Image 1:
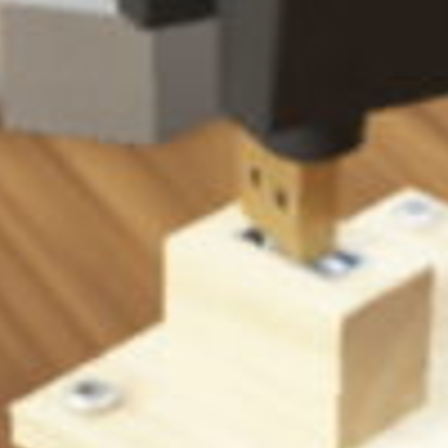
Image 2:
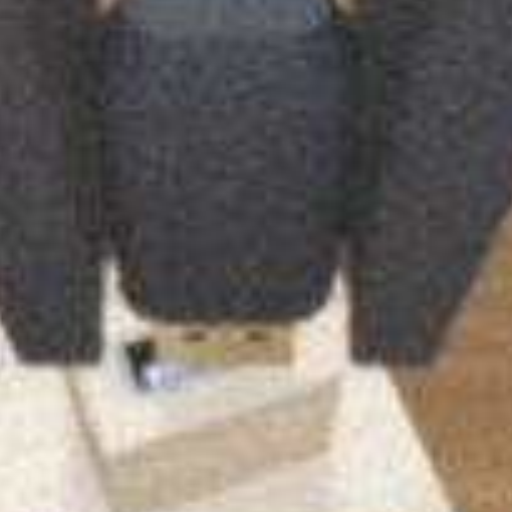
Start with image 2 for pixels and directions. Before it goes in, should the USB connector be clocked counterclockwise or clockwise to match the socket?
counterclockwise
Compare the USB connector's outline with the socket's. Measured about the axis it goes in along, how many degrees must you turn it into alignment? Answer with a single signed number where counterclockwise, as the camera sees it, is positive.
+21.0 degrees
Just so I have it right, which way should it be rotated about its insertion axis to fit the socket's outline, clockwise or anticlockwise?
Anticlockwise
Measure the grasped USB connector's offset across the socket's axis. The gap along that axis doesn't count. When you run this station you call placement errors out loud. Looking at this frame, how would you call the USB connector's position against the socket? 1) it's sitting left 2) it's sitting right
2
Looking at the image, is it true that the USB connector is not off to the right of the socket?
No
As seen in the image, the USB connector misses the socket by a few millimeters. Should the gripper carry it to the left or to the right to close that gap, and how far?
To the left, 3 mm
